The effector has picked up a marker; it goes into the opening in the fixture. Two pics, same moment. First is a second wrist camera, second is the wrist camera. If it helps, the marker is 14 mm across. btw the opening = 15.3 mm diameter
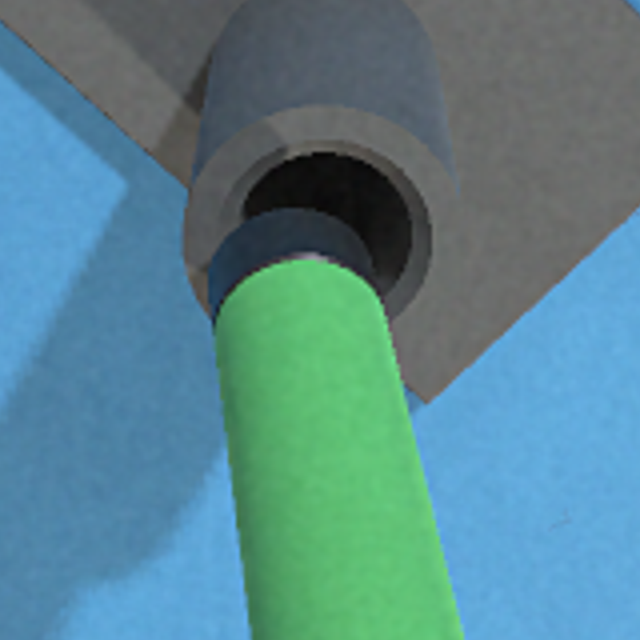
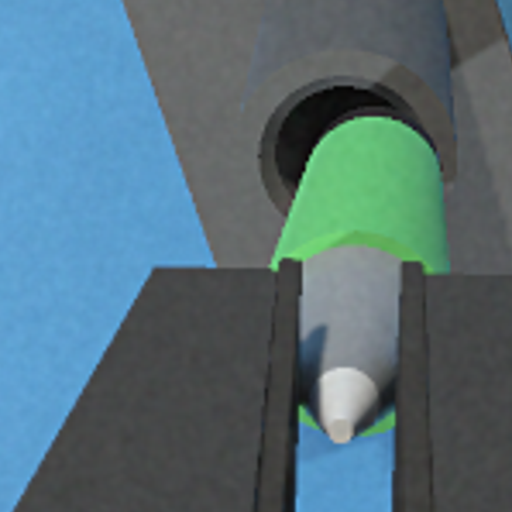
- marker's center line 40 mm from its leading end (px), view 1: (343, 565)
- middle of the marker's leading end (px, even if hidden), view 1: (289, 275)
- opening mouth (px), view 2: (344, 158)
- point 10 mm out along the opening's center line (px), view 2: (341, 193)
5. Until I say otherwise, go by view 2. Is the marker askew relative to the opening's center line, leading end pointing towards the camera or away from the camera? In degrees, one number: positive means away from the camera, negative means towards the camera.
+12.0
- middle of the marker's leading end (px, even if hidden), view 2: (375, 172)
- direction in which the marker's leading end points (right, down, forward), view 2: [0.01, 0.05, 1.00]
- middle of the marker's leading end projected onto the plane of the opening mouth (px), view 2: (375, 159)
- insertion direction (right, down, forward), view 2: [0.00, -0.16, 0.99]
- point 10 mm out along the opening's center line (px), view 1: (324, 283)
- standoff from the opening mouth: 3.9 mm
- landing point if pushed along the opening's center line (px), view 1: (290, 259)
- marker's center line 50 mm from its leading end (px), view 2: (362, 268)
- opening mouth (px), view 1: (324, 242)
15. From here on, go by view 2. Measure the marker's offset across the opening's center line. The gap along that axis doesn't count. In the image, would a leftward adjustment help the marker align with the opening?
Yes
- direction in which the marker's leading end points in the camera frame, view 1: [-0.17, -0.54, 0.83]
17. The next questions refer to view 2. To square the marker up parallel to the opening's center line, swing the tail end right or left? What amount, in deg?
right, 1.2°
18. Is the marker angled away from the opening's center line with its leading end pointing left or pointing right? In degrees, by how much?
right, 1.2°
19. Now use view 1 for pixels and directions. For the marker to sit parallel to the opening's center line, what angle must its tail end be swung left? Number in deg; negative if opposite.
+6.4
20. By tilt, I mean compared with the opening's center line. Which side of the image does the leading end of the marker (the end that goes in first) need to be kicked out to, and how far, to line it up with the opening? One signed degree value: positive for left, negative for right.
-6.4°
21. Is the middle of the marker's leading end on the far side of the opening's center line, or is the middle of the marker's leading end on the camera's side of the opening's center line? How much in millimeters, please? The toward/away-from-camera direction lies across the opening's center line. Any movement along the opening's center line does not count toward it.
far side, 1.6 mm
